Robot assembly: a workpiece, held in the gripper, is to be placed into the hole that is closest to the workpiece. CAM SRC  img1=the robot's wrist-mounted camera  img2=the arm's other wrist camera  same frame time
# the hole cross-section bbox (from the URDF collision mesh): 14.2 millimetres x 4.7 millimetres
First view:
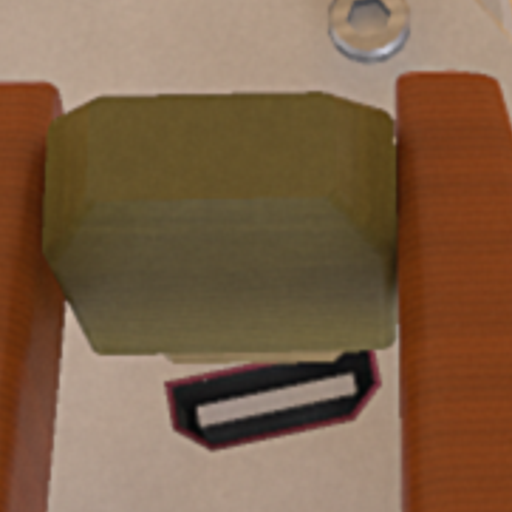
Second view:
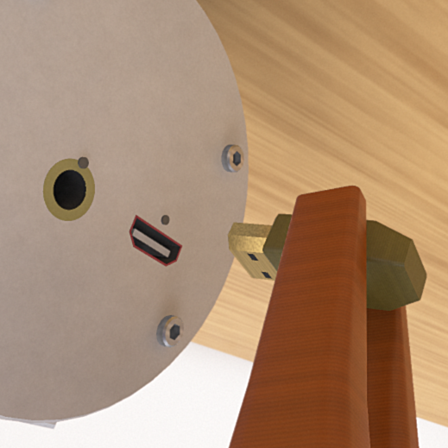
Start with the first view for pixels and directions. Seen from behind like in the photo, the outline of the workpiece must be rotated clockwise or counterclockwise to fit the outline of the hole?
counterclockwise
